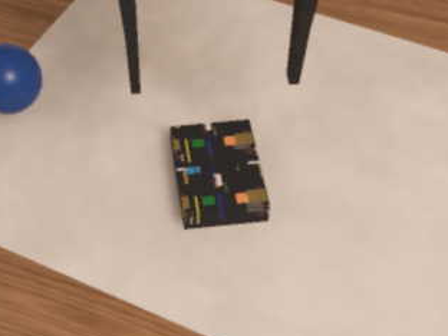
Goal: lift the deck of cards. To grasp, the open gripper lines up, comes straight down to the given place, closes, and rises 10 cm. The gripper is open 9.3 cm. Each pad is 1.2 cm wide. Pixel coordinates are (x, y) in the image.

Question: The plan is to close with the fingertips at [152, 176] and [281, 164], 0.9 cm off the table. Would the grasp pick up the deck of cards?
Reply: Yes.
